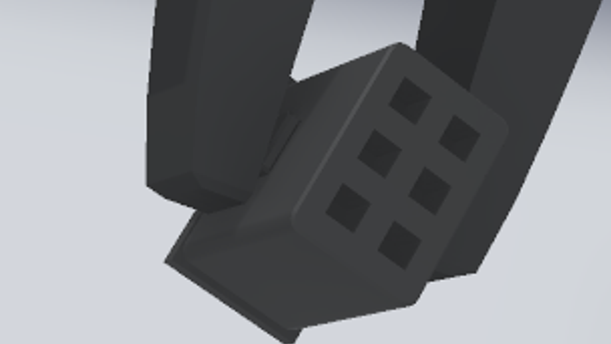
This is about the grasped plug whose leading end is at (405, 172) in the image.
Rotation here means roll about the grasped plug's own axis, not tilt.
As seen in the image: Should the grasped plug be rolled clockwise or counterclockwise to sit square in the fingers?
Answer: Counterclockwise
